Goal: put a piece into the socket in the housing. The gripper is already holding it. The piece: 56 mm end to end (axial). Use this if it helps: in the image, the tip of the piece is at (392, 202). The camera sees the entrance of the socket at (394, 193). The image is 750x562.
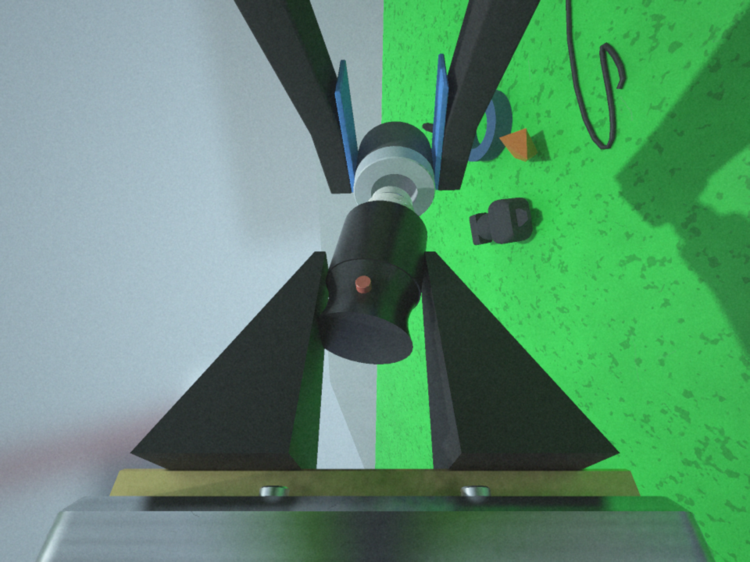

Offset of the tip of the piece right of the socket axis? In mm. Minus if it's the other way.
-0.7
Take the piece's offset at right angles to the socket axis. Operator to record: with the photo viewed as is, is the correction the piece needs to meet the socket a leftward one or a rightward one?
Rightward
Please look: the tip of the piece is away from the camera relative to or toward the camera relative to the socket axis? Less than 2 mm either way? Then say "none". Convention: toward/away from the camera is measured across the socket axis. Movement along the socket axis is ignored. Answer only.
none
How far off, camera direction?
0.7 mm too far from the camera.
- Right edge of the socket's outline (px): (417, 193)
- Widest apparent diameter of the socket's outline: 46 px
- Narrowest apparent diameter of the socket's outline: 38 px
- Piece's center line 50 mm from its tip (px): (366, 320)
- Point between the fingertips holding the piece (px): (375, 263)
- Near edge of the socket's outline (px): (394, 173)
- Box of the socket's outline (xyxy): [371, 173, 417, 211]
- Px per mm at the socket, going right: 2.8
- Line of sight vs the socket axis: 38°
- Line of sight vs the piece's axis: 40°
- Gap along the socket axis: 4.1 mm
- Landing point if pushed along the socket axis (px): (392, 195)
